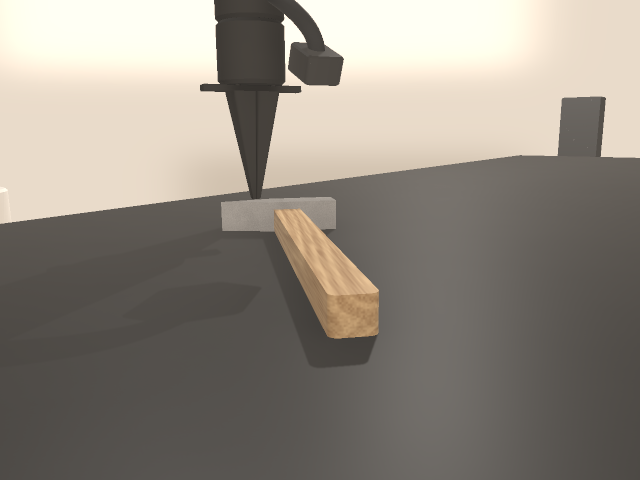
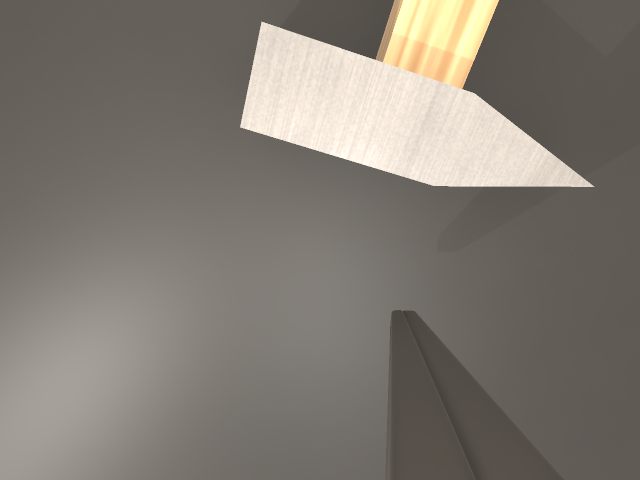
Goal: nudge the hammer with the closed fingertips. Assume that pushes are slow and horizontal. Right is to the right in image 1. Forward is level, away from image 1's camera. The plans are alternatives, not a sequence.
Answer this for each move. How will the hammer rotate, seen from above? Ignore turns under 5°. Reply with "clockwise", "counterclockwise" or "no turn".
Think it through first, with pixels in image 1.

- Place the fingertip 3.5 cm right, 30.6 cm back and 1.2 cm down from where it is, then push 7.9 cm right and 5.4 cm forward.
Center of mass: (291, 218)
Path: (257, 316) to (420, 280)
Looking along the push, its line passes 19.0 cm right of the center of mass.
Pushing on the right turns it counterclockwise.
Answer: counterclockwise

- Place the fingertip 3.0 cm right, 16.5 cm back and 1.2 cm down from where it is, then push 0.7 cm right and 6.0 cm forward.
Center of mass: (291, 218)
Path: (272, 247) to (288, 230)
Looking along the push, its line passes 0.3 cm right of the center of mass.
The fingertip meets that side 74° from head-on, so it slides along it, and the force ends up right of the center of mass.
That turns it counterclockwise.
Answer: counterclockwise
